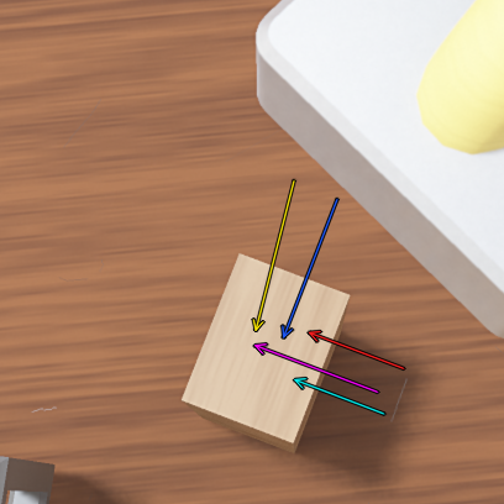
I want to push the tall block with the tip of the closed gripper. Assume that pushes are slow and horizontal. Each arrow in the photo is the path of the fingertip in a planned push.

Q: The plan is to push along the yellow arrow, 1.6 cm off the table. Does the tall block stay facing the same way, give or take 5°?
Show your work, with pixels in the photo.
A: The push goes from (294, 180) to (255, 330).
In the photo, it goes mostly down.
The center of mass is at (269, 362). Projected to the push's height, it's at (270, 369).
The push's line passes left of the center of mass.
Pushing down, left of the center of mass, turns it counterclockwise.
Answer: No.
